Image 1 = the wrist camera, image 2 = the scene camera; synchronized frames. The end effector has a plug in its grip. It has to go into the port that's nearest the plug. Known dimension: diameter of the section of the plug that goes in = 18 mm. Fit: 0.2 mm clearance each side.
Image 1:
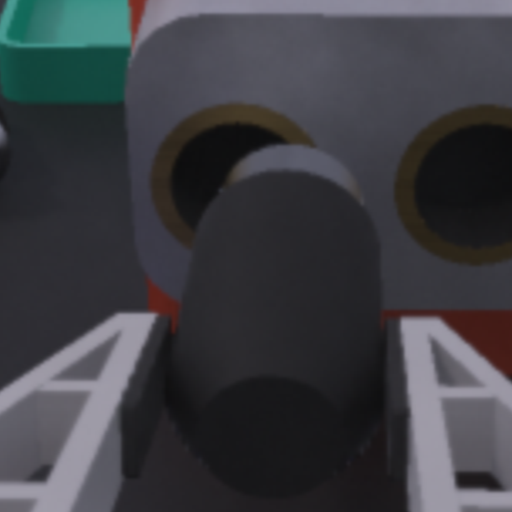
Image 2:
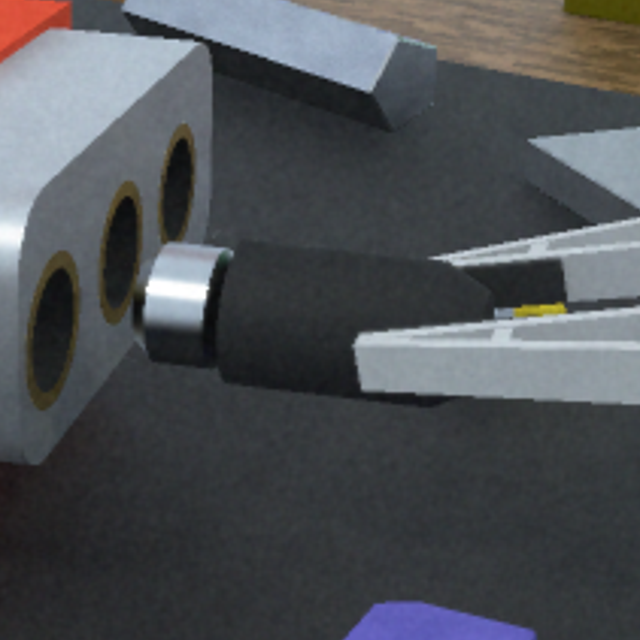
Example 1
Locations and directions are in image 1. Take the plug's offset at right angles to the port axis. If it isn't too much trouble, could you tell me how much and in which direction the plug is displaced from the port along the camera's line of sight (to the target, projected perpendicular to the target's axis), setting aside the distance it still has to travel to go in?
3.5 mm toward the camera
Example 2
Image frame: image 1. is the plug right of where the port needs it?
yes
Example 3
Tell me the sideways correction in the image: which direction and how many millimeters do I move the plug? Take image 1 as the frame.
Left, 6.8 mm
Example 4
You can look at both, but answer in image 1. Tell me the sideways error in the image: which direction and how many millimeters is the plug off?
Right, 6.8 mm
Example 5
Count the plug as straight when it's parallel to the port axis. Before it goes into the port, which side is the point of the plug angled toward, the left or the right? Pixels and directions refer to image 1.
It's angled toward the right.
